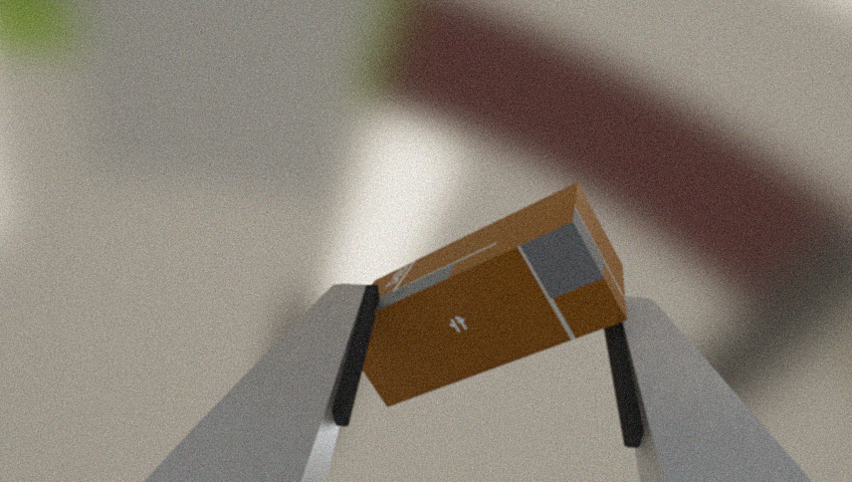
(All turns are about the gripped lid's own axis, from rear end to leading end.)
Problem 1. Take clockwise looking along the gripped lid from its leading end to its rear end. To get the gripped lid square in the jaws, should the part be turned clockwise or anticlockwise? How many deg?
31.7° anticlockwise
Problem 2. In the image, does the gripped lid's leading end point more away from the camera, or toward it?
away
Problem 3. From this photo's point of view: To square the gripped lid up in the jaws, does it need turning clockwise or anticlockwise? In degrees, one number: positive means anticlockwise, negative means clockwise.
-31.7
